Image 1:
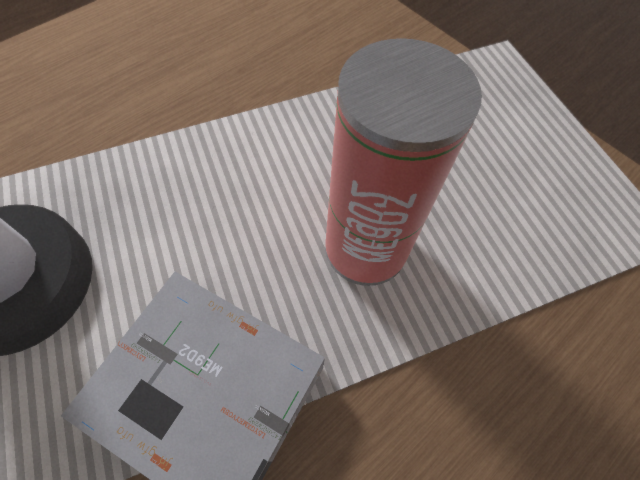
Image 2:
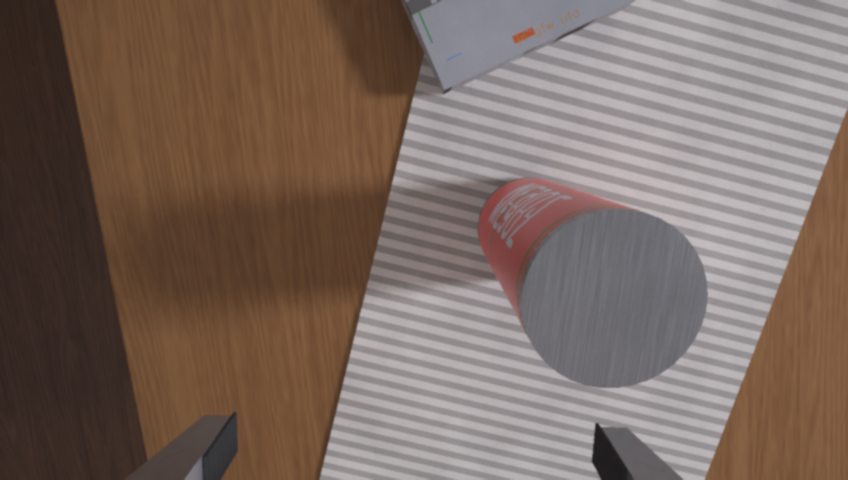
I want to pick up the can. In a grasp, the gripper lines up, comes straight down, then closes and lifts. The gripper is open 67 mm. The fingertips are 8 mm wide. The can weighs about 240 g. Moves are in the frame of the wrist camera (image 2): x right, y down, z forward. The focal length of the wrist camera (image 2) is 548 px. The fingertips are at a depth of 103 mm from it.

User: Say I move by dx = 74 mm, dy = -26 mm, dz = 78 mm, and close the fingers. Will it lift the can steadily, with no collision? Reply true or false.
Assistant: false
